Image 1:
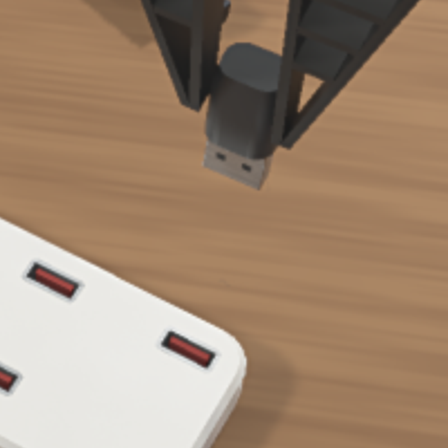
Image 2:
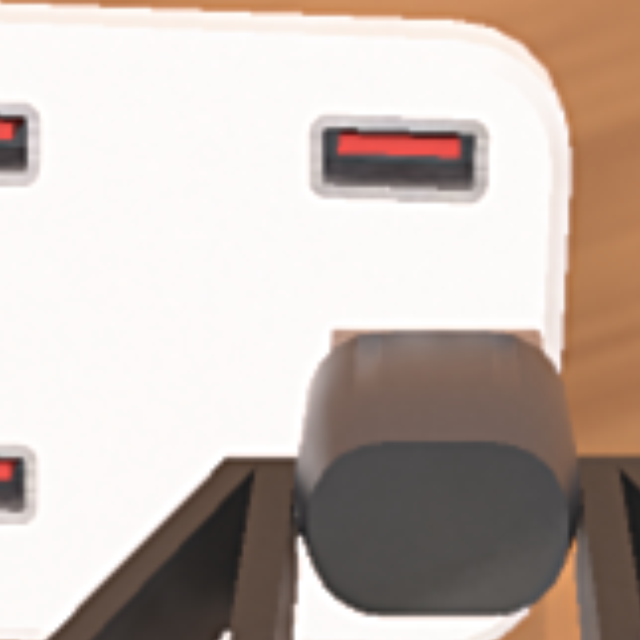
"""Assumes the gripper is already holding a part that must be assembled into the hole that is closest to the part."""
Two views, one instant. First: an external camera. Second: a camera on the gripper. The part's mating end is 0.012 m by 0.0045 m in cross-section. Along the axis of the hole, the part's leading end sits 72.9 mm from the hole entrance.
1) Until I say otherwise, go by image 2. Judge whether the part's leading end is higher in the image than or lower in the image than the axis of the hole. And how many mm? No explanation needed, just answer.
higher, 1.2 mm
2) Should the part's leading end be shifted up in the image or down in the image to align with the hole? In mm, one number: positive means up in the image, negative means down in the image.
-1.2
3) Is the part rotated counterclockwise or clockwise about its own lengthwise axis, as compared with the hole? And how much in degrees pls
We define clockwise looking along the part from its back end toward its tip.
counterclockwise, 2 deg
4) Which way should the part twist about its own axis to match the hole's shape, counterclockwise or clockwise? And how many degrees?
clockwise, 2 deg
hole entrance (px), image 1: (188, 349)
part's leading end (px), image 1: (235, 170)
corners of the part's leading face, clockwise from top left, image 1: (212, 149), (269, 174), (259, 191), (201, 166)
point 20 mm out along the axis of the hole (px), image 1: (195, 306)
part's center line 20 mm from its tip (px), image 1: (247, 108)
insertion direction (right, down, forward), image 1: [0.04, 0.50, 0.86]
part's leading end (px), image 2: (435, 364)
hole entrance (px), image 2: (398, 159)
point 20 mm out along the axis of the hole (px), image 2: (396, 207)
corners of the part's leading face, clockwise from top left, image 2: (329, 326), (541, 326), (540, 402), (330, 403)
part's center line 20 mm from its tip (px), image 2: (436, 459)
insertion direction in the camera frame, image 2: [0.00, -0.26, 0.96]
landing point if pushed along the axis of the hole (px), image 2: (432, 143)
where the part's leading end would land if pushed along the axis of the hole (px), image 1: (201, 350)
